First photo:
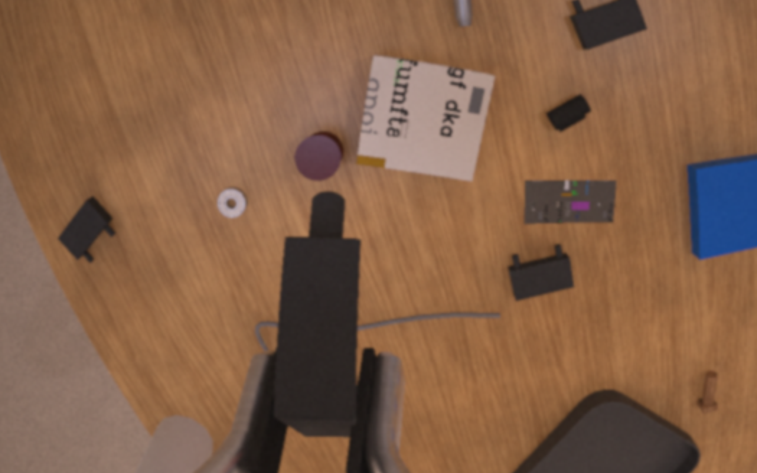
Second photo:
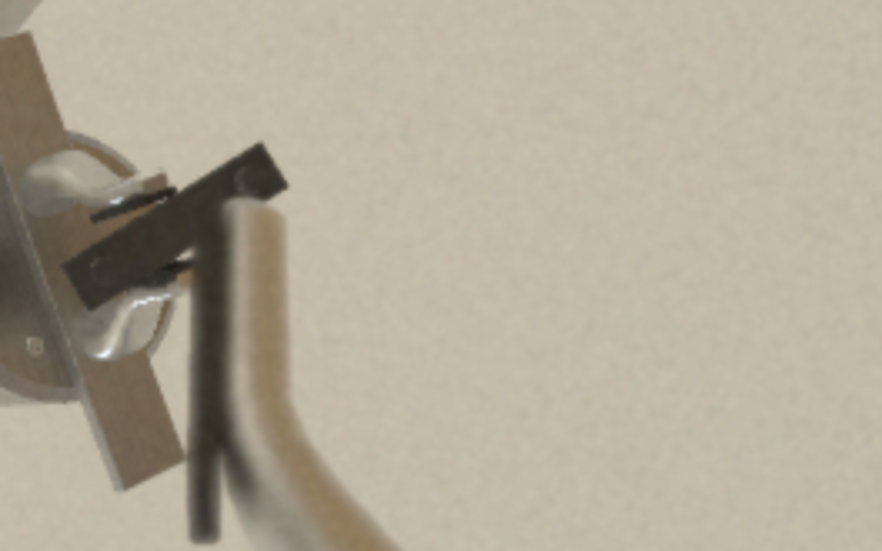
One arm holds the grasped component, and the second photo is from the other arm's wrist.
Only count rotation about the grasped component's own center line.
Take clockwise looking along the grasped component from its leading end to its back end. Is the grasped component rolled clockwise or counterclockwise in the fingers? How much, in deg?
12° counterclockwise

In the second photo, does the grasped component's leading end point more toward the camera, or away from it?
toward

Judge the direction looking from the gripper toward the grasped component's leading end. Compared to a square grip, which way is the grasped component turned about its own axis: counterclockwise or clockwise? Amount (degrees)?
12° clockwise

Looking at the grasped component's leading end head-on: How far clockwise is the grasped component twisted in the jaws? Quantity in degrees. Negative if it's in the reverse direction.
-12

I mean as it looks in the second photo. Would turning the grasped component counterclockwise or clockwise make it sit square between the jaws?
clockwise

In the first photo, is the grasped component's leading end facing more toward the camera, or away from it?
away
